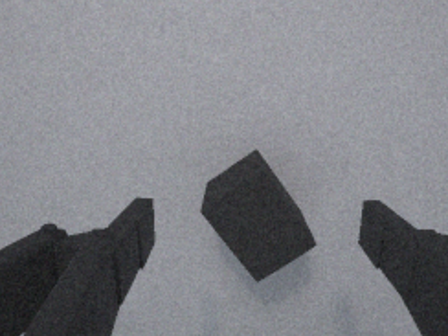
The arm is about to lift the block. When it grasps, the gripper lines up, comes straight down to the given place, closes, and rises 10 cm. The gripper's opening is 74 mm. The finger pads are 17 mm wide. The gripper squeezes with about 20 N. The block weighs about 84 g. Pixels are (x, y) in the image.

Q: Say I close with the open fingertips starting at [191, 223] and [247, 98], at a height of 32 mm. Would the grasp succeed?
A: No
